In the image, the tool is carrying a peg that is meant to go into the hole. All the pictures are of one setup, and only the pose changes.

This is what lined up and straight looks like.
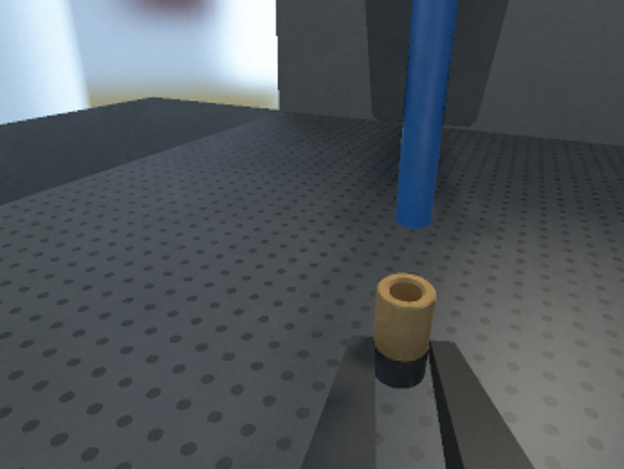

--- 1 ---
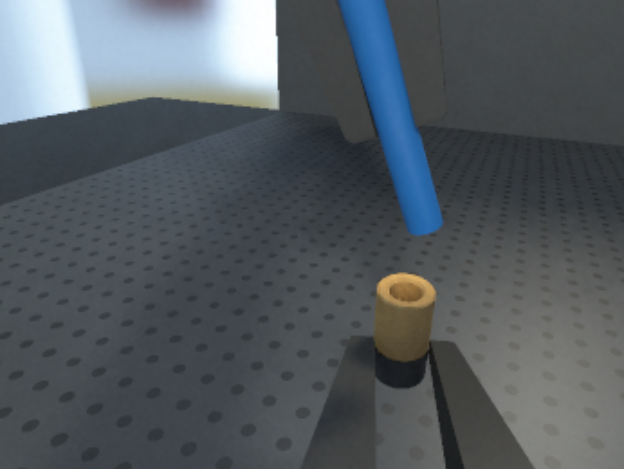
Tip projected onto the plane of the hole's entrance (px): (416, 295)
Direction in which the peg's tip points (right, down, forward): [0.31, 0.86, 0.39]

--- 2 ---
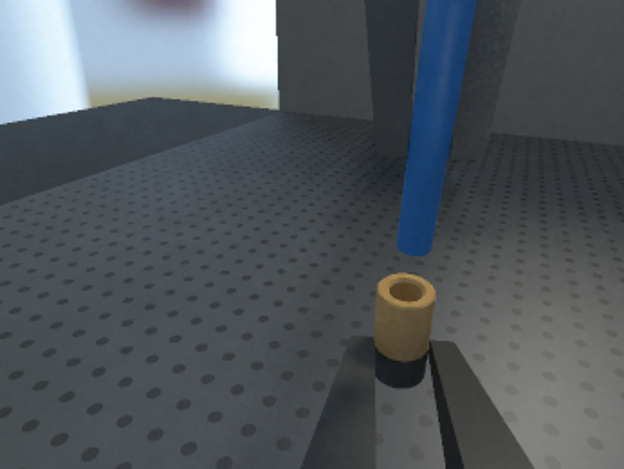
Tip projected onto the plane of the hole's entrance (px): (408, 293)
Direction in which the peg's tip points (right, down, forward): [-0.03, 0.82, 0.57]

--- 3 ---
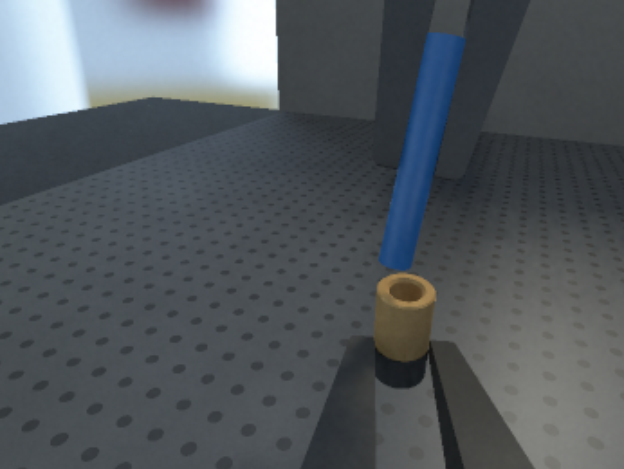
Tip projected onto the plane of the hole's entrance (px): (392, 287)
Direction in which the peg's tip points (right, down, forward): [-0.18, 0.95, 0.28]

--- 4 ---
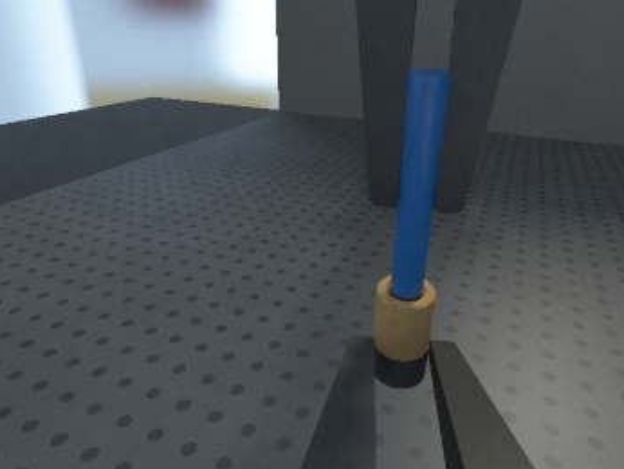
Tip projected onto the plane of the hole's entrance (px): (406, 289)
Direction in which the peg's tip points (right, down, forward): [-0.02, 0.89, 0.45]

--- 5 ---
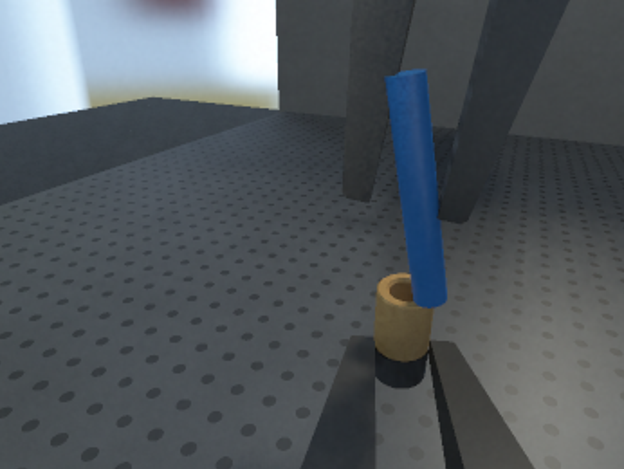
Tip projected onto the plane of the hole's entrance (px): (429, 301)
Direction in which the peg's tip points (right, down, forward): [0.17, 0.91, 0.38]

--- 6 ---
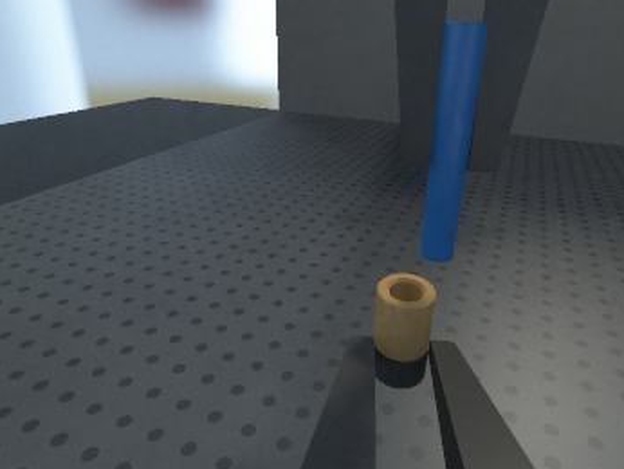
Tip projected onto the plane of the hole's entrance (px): (432, 283)
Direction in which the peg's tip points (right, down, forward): [-0.02, 0.89, 0.45]
